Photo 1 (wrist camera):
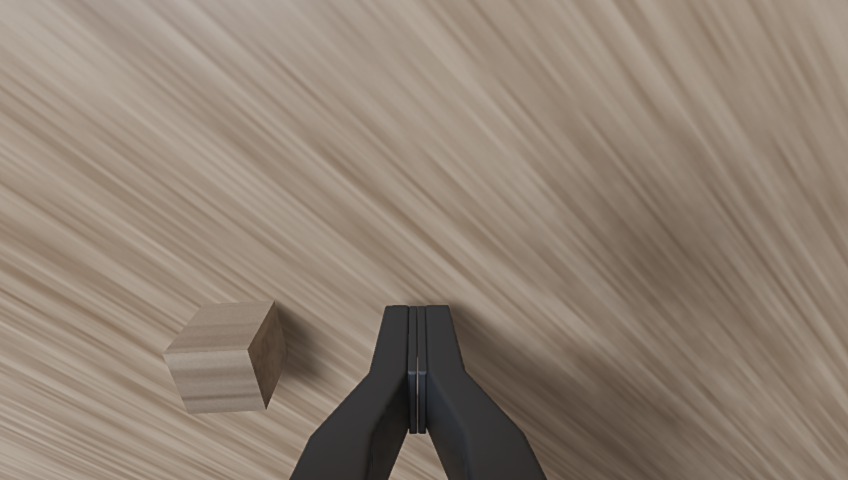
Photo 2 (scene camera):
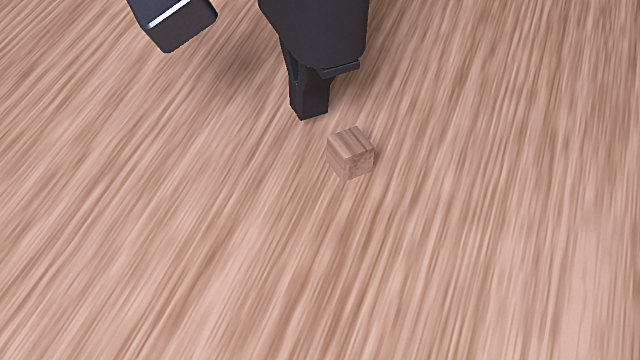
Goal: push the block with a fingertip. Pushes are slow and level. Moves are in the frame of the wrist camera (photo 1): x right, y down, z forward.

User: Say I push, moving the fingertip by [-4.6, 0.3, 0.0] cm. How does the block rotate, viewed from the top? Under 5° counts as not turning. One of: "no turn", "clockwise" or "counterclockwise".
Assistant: no turn
